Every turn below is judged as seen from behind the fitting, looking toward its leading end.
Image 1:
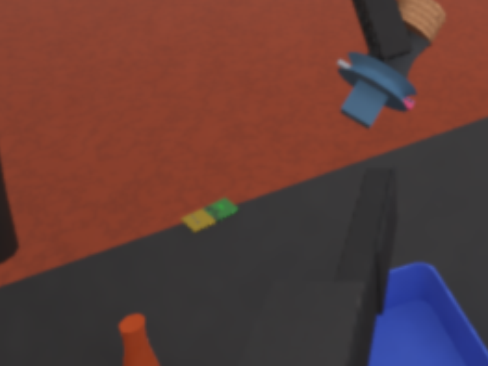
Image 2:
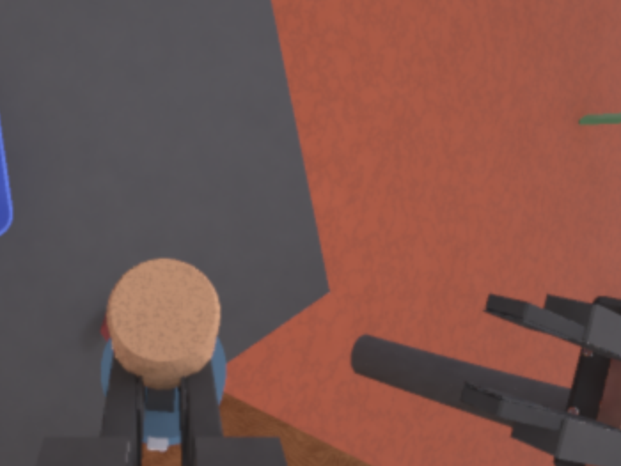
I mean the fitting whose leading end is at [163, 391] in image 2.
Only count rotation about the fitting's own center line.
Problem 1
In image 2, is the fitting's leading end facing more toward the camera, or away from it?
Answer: away
